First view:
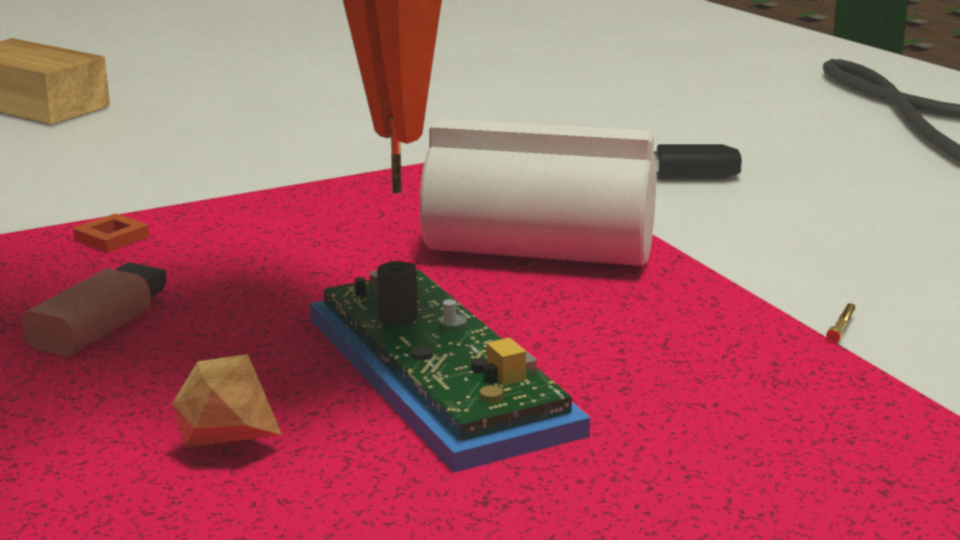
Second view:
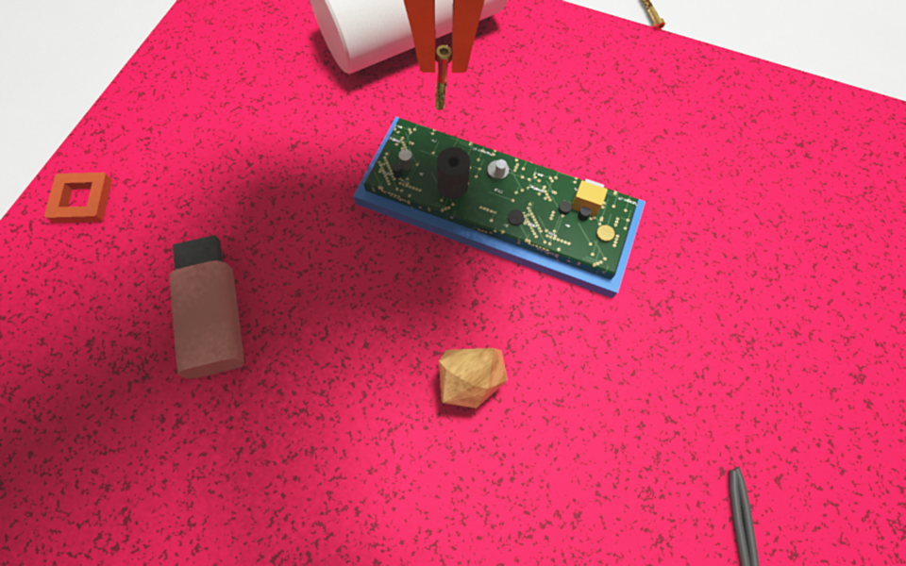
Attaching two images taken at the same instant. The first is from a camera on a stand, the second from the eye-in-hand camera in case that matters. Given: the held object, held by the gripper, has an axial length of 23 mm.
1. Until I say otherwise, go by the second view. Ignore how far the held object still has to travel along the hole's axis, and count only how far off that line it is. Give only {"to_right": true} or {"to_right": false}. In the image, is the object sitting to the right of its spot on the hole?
{"to_right": false}
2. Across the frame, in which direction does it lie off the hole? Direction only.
left
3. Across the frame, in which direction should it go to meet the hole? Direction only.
right
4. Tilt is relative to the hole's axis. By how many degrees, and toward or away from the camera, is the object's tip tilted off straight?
2 degrees, away from the camera.
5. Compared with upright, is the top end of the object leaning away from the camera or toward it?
toward
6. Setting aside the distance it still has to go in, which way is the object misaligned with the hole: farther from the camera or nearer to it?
Farther
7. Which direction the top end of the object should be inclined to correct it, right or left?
It should be inclined to the left.
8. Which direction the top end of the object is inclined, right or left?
It is inclined to the right.
